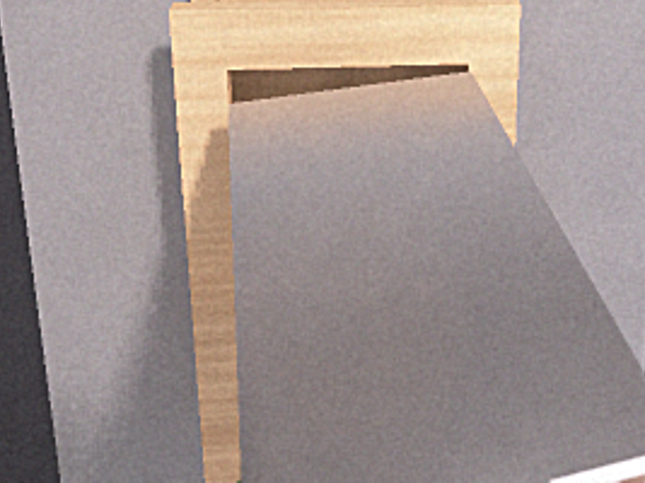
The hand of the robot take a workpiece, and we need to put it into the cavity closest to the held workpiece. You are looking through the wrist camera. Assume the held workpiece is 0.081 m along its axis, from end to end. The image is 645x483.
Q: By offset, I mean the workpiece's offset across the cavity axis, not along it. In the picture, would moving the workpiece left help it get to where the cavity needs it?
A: Yes
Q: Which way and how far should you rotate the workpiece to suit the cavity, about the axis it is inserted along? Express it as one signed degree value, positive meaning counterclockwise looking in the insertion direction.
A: -1.8°
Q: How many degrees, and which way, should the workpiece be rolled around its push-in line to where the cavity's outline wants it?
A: 1.8° clockwise.
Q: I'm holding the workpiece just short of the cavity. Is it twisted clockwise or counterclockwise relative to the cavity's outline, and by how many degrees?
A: Counterclockwise, 1.8 degrees.
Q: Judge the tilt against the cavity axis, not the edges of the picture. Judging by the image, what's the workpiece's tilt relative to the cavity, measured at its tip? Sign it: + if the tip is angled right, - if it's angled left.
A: -9.6°
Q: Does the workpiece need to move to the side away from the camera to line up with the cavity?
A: Yes
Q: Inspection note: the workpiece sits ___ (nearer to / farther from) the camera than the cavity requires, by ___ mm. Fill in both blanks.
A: Nearer to, 1 mm
